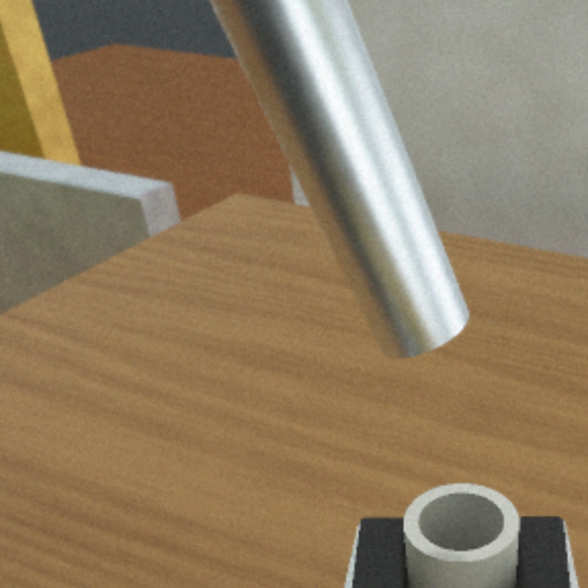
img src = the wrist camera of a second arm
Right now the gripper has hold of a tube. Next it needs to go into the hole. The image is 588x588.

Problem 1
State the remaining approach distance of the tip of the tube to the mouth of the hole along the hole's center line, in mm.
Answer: 29.3 mm

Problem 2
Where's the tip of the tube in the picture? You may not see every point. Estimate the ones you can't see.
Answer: (424, 329)

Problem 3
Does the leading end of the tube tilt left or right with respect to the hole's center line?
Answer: Right

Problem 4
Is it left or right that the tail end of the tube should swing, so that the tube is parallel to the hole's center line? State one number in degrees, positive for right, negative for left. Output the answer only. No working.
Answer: 20

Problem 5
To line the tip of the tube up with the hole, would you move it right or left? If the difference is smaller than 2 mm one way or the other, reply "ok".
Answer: Right

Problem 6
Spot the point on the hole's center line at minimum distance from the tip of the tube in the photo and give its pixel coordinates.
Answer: (458, 327)

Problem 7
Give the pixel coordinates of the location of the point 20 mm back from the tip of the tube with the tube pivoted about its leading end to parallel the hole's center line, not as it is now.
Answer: (414, 134)

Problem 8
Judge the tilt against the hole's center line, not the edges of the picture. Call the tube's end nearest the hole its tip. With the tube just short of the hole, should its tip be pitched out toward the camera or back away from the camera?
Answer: Back away from the camera

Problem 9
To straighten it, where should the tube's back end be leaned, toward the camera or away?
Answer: It should be leaned toward the camera.

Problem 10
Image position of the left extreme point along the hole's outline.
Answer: (418, 522)

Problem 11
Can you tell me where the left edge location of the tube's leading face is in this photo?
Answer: (380, 346)

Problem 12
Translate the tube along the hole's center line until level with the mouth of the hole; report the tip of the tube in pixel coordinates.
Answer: (433, 523)

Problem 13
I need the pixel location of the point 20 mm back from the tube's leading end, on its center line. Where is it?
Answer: (343, 146)

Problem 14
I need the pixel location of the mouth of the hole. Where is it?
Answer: (461, 520)
